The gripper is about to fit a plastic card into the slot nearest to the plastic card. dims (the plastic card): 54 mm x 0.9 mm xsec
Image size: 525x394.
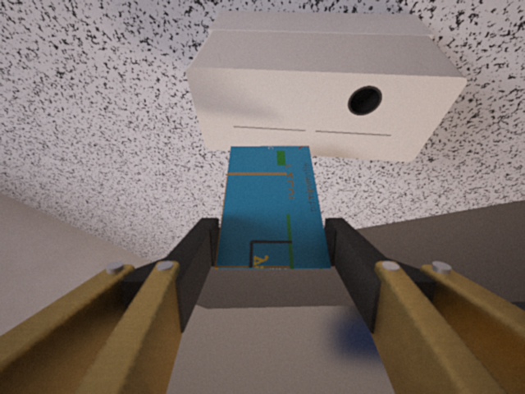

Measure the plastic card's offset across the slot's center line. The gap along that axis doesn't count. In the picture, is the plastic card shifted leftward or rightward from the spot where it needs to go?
It's shifted rightward.
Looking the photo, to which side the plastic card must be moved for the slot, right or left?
Left
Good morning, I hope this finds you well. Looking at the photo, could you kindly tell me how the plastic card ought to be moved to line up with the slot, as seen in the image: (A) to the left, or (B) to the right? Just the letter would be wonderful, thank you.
A
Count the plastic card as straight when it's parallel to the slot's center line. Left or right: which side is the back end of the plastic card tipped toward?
Right
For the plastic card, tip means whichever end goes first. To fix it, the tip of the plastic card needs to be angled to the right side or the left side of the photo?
It needs to be angled to the right side.
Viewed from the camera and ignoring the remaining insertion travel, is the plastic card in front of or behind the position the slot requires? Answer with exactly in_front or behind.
in_front
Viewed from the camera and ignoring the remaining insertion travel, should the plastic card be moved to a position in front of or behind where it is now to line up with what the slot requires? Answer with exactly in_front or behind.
behind
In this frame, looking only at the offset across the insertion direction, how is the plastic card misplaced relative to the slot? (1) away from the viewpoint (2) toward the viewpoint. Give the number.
2
